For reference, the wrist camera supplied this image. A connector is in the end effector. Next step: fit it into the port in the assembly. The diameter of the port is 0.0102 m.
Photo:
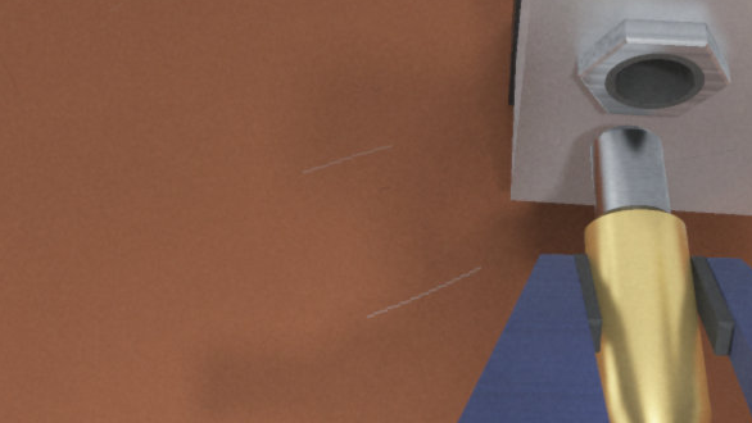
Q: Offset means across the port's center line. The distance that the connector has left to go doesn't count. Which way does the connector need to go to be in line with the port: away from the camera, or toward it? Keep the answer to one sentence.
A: It needs to go toward the camera.

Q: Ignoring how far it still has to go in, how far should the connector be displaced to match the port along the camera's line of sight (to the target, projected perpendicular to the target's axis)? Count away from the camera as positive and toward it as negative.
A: -10 mm

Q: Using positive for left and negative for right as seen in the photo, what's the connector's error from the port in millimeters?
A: +4 mm

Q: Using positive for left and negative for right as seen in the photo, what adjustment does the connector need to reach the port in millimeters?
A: -4 mm

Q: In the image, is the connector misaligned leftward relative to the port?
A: Yes

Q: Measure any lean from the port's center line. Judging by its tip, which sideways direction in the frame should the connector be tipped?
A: Right
